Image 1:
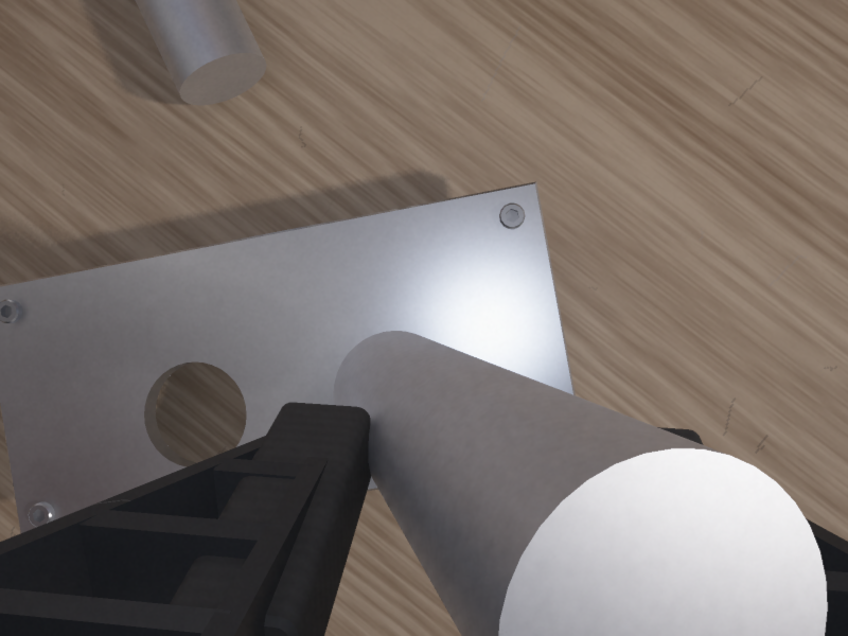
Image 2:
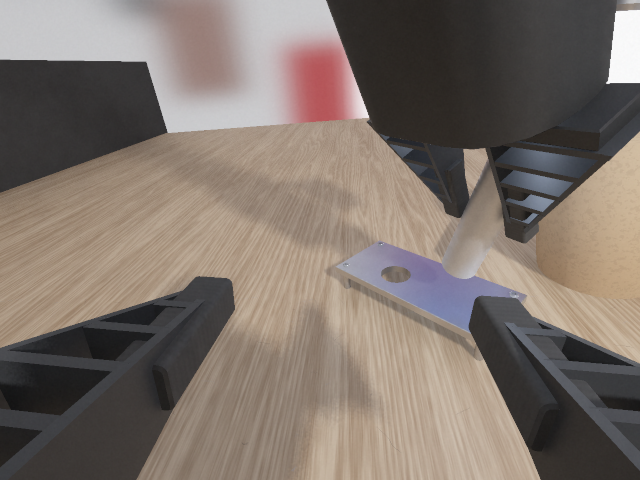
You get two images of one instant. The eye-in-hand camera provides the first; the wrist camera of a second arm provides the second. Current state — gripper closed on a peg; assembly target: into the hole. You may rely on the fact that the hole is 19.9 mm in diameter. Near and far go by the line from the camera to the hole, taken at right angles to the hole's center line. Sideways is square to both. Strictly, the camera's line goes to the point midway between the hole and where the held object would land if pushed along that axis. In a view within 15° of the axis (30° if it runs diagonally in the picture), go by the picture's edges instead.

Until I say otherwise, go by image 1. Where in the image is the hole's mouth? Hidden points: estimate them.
(195, 414)
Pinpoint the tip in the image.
(395, 392)
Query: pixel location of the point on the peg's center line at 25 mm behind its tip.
(435, 426)
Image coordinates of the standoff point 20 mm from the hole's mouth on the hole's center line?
(144, 429)
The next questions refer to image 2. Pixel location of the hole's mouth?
(395, 274)
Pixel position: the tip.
(458, 265)
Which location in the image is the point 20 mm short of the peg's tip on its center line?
(472, 240)
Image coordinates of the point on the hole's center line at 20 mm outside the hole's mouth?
(396, 248)
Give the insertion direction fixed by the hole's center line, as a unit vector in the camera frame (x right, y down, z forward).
[0.08, 0.87, 0.48]
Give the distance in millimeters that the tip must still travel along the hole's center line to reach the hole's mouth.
24.3 mm
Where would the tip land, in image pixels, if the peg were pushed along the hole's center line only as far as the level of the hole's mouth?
(453, 300)
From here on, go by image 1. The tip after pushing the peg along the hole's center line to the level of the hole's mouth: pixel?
(412, 380)
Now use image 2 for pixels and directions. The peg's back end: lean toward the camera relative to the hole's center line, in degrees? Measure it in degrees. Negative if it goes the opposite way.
+15.2
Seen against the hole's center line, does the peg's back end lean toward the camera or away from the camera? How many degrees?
15.2° toward
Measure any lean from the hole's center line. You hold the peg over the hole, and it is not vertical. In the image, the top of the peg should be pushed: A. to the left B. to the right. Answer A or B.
A
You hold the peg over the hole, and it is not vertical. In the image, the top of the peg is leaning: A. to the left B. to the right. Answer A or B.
B
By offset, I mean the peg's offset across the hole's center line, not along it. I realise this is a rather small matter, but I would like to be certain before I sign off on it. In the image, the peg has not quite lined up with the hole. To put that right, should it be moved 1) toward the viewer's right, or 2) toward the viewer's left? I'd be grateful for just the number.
2
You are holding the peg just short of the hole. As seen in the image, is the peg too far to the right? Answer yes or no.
Yes
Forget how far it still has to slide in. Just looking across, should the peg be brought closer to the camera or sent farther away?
farther away
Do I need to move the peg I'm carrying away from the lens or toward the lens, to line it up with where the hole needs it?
I need to move it away from the lens.
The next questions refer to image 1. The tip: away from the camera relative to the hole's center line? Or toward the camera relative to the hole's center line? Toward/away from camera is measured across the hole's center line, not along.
toward
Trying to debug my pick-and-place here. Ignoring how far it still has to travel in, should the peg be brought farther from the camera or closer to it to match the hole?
Farther
